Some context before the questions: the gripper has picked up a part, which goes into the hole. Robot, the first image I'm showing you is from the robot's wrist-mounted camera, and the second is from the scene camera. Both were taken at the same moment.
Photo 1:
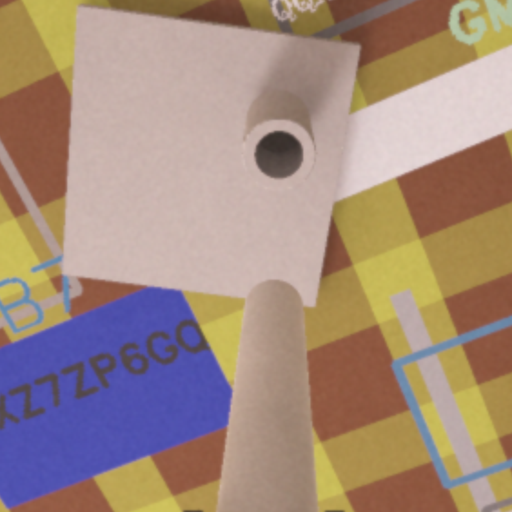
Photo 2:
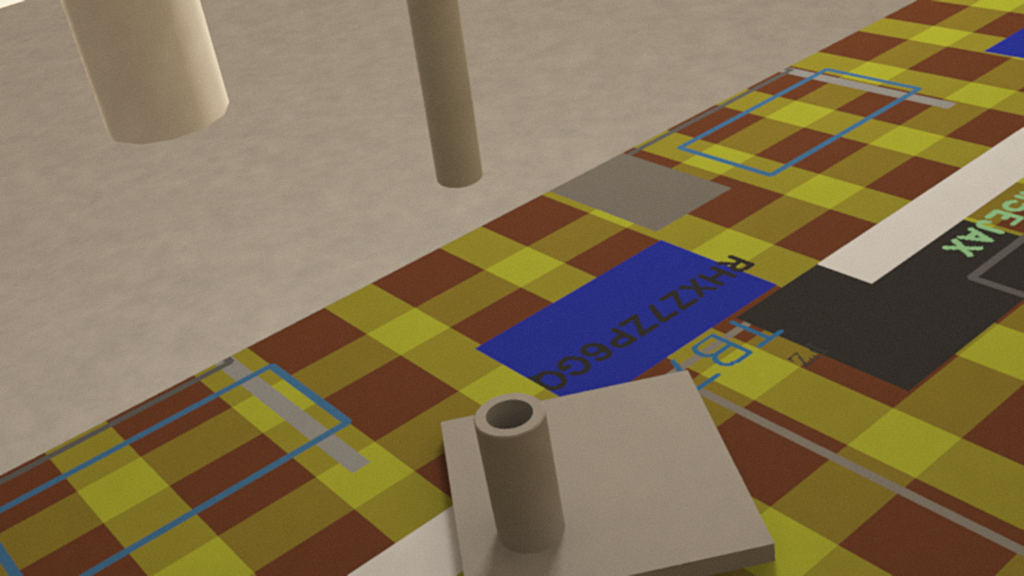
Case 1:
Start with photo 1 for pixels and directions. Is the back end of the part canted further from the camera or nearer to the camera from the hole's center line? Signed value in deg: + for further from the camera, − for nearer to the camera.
-6.2
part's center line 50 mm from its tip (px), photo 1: [270, 416]
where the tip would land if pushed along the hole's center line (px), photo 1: [272, 210]
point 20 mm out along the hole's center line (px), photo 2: [497, 350]
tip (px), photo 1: [273, 307]
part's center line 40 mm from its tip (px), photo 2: [435, 22]
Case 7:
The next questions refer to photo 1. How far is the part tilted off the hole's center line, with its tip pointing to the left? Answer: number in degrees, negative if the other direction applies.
-0.6
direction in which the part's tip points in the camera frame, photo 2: [0.11, 0.80, 0.59]
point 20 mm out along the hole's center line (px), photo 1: [279, 176]
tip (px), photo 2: [459, 175]
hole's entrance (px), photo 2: [509, 414]
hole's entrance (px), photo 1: [279, 155]
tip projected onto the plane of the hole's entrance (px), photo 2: [499, 382]
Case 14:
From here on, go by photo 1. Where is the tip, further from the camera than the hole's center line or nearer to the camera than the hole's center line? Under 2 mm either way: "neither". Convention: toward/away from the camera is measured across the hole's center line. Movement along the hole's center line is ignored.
further
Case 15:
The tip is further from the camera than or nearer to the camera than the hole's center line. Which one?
further
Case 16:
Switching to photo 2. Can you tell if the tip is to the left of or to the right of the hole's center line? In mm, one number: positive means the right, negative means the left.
-0.9
